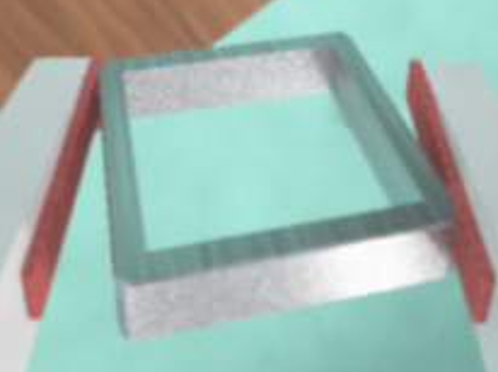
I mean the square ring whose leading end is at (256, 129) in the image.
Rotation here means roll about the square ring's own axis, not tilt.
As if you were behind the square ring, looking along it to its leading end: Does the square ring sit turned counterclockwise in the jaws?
no
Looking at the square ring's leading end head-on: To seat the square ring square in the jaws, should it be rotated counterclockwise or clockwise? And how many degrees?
13° clockwise
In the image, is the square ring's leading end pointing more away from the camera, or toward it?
toward
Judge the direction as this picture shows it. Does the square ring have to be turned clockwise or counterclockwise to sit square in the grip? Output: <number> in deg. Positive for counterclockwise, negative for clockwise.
-13
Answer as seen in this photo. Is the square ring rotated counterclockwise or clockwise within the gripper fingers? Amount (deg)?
13° counterclockwise
